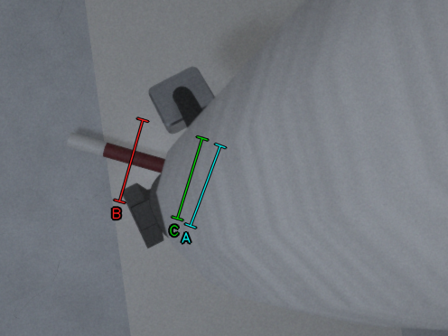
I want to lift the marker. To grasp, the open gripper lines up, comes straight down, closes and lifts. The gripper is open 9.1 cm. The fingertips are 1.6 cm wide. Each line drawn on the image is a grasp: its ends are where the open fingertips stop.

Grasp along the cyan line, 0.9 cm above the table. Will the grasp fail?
Yes.
